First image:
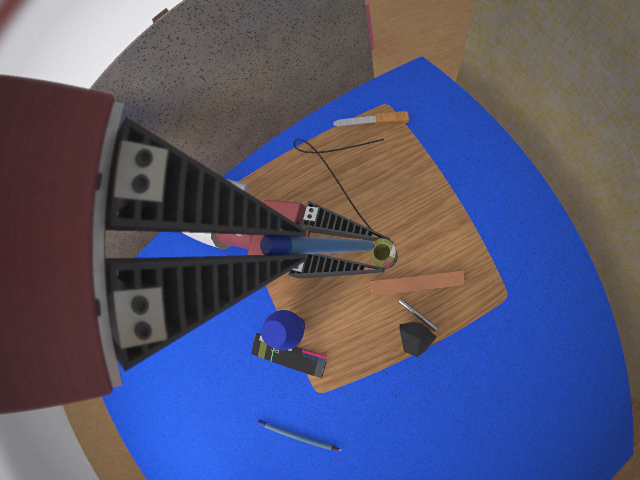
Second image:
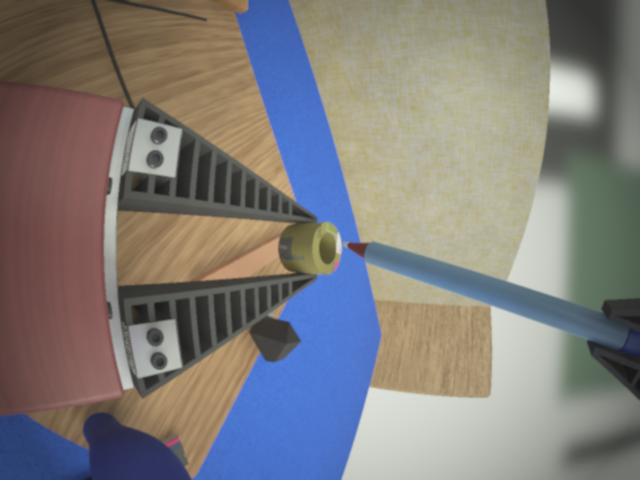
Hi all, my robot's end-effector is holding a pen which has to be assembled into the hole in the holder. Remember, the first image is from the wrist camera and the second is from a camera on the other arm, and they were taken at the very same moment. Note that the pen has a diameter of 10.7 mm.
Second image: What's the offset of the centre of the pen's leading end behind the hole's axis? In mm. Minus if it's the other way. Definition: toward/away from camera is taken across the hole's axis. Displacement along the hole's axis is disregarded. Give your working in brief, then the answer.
The second image: leading end at [342, 243], hole at [328, 248]
The first image: leading end at [375, 246], hole at [381, 252]
Let g be the gap along the axis, d the offset away from the second image's camera, and s the offset downward in the second image
s ≈ -2.8 mm
In the second image it looks 7.1 mm out along the axis: 0.84 g + 0.54 d + 0.01 s = 7.1
In the first image it looks 8.8 mm out along the axis: 0.26 g - 0.74 d - 0.62 s = 8.8
Solving: g = 11.9 mm, d = -5.4 mm
=> -5.4
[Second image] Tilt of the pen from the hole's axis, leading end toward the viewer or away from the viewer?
Away
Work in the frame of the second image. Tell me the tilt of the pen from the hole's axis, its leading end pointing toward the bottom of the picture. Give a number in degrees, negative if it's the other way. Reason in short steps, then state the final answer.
Leading end at [342, 243]
50 mm back along its center line: [435, 272]
If it were straight, that would be at [443, 243]
The difference has a component of 29.2 px toward the bottom of the picture
At about 2.41 px/mm, that's 29.2 / 2.41 = 12.1 mm
Its rear end leans asin(12.1 / 50) = 14° that way, so its leading end points toward the top of the picture
=> -14
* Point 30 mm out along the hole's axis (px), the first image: [376, 245]
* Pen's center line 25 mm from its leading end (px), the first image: [365, 245]
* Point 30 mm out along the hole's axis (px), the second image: [379, 248]
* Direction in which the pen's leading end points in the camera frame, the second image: [-0.72, -0.25, 0.65]
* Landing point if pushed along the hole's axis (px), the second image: [322, 243]
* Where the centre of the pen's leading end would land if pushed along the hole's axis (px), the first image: [377, 248]
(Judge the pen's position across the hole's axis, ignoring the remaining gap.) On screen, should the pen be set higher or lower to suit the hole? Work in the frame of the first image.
lower
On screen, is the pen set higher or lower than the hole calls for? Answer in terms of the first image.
higher
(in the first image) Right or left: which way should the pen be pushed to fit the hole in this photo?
It should be pushed to the right.
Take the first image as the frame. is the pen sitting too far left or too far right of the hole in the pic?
too far left
